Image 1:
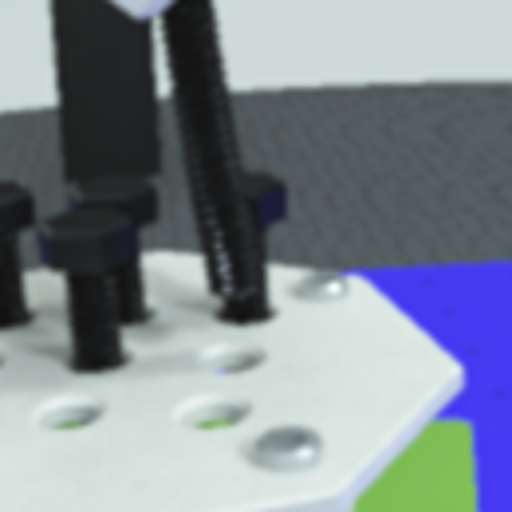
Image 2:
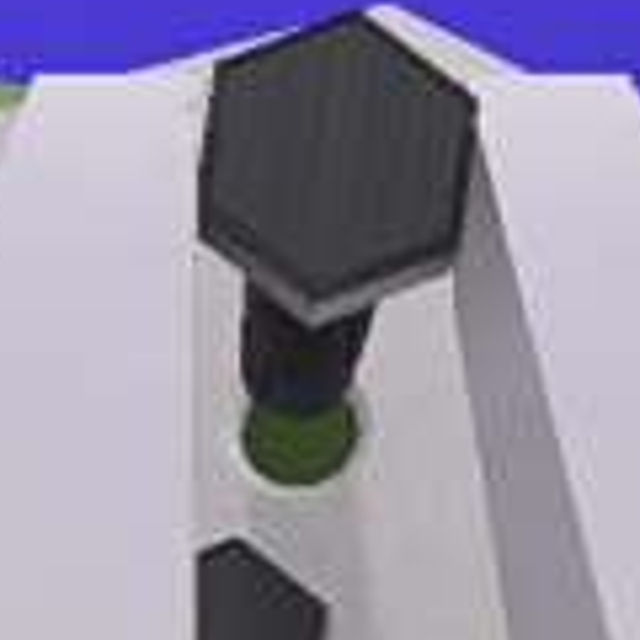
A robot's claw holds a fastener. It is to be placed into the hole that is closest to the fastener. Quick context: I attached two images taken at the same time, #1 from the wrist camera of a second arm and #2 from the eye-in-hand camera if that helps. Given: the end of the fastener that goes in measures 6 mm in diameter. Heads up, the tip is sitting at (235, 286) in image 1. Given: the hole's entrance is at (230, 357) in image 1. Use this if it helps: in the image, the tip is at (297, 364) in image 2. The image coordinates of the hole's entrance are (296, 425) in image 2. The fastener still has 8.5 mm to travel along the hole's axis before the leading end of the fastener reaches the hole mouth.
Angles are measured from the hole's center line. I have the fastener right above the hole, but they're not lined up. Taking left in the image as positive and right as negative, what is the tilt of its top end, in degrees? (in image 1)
7°
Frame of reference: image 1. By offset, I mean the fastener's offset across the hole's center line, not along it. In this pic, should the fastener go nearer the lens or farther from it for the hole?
Farther
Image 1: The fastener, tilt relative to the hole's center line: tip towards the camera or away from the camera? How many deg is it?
7° away
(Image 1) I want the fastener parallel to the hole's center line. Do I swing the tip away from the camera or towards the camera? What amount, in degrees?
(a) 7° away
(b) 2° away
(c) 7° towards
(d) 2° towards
c
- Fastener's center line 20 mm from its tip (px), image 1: (203, 110)
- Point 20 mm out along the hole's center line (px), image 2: (259, 314)
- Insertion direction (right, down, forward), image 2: [0.12, 0.35, 0.93]
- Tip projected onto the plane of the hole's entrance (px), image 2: (311, 408)
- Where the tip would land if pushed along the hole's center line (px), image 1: (239, 360)
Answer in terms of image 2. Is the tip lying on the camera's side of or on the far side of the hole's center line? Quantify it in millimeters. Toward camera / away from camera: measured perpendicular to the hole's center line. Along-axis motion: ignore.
0.6 mm to the far side
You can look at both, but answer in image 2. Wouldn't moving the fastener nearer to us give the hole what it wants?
Yes
